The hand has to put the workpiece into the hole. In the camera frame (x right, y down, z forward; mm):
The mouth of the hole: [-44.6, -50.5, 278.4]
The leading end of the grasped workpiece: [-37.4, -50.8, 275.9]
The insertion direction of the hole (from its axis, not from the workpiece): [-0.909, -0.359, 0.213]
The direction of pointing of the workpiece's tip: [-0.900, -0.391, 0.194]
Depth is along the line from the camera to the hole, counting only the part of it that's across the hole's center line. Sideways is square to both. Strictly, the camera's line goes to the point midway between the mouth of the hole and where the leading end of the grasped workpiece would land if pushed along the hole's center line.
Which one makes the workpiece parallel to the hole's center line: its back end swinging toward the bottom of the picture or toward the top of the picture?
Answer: Up
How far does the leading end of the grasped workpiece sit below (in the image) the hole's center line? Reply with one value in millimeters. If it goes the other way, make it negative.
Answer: -3.1
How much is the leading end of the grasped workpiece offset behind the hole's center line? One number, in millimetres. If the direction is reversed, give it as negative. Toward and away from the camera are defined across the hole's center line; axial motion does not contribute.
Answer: -0.6
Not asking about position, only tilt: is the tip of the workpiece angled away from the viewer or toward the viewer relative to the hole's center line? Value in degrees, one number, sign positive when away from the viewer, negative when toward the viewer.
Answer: -1
